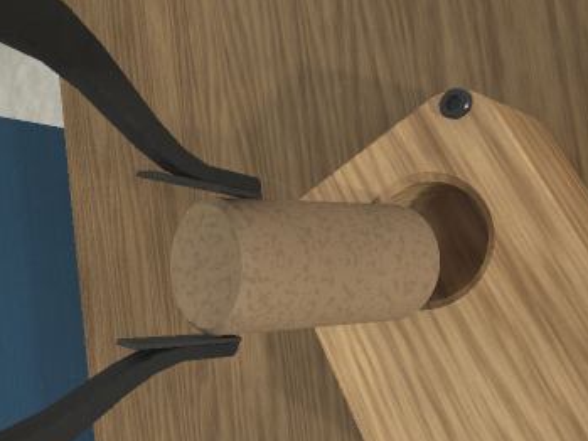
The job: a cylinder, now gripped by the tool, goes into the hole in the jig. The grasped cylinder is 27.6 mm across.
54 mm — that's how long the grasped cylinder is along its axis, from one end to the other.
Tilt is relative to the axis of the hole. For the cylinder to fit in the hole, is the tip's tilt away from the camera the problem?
No
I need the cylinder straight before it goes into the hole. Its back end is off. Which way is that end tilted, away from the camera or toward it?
Away from the camera.
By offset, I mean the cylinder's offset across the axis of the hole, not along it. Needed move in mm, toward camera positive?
5.2 mm
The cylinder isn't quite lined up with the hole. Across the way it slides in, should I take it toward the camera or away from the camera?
toward
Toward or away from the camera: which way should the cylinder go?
Toward the camera
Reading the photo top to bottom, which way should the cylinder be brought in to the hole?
Toward the top
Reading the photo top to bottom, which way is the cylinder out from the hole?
Toward the bottom
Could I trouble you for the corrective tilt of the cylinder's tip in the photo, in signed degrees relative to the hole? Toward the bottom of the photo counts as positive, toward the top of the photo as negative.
+3°
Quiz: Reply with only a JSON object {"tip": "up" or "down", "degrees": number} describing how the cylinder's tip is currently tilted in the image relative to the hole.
{"tip": "up", "degrees": 3}
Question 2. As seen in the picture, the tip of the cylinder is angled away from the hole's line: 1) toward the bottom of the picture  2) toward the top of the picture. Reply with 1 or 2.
2
